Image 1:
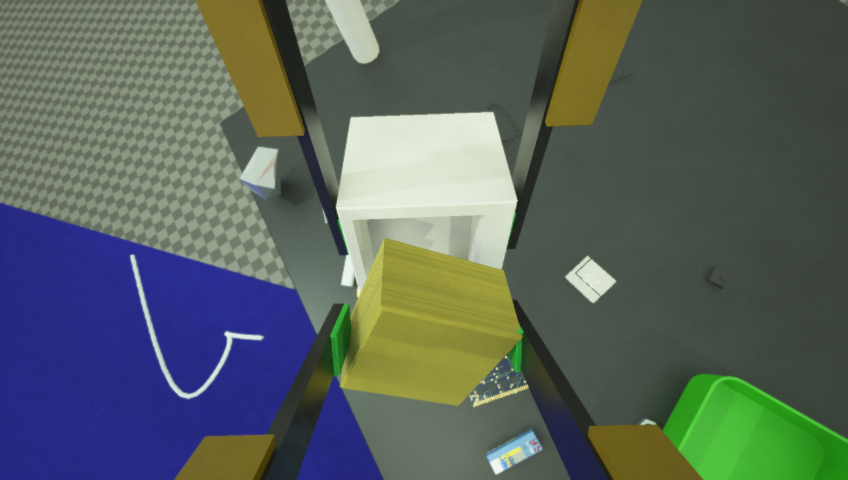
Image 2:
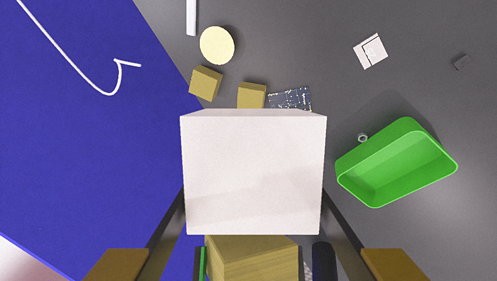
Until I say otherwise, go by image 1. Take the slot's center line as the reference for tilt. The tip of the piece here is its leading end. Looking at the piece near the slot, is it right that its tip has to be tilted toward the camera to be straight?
Yes

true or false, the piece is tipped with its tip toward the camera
false

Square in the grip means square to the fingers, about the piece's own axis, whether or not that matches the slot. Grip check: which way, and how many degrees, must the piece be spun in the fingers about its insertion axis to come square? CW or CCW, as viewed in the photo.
CCW 22.3°

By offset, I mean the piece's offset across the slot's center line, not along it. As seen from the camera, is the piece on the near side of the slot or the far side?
near

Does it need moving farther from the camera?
Yes.

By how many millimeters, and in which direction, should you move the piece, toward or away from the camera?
2.7 mm away from the camera

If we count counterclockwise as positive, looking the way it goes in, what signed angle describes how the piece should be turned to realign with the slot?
23.6°
